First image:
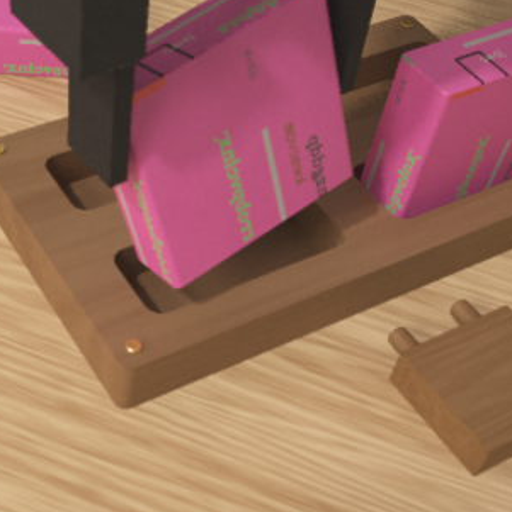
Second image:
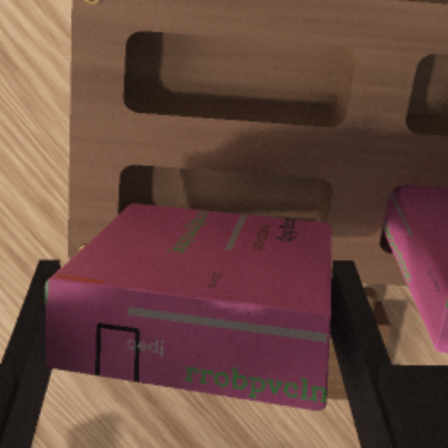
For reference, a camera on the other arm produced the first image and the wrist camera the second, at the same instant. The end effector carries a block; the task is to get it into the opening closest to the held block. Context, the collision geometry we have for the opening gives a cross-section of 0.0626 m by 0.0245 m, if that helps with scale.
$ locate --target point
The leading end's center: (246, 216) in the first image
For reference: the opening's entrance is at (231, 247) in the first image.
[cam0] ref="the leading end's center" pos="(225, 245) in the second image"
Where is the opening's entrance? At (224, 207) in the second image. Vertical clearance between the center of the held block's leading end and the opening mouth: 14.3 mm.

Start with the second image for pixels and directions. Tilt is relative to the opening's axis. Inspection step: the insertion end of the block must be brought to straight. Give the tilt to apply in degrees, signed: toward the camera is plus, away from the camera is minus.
18°

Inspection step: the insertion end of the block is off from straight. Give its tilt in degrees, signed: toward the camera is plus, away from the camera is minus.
-18°

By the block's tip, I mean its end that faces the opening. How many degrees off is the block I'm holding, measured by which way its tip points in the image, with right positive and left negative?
11°

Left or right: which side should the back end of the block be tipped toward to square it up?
Right

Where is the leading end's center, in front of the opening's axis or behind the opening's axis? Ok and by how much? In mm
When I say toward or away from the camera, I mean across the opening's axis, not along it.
2.9 mm behind

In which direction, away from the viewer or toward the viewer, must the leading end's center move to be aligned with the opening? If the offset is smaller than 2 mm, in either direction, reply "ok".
Toward

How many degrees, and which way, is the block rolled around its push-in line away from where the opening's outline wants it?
5° counterclockwise.

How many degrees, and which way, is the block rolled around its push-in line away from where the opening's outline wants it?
5° counterclockwise.

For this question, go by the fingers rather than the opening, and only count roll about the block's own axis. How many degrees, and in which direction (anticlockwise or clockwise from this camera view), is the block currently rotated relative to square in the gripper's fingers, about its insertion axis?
2°, clockwise

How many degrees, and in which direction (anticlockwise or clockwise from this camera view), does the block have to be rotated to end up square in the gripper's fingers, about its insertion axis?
2°, anticlockwise

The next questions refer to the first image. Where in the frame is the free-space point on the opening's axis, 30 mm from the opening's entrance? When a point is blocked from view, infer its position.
(249, 163)

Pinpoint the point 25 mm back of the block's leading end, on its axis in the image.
(226, 136)

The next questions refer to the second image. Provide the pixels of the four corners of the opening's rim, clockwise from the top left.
(120, 163), (335, 179), (322, 248), (116, 234)

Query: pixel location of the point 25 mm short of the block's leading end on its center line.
(208, 282)

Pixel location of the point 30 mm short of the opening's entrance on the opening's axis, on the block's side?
(228, 275)

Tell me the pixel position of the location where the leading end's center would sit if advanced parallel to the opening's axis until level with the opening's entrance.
(223, 215)

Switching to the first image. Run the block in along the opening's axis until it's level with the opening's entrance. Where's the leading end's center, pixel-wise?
(237, 254)
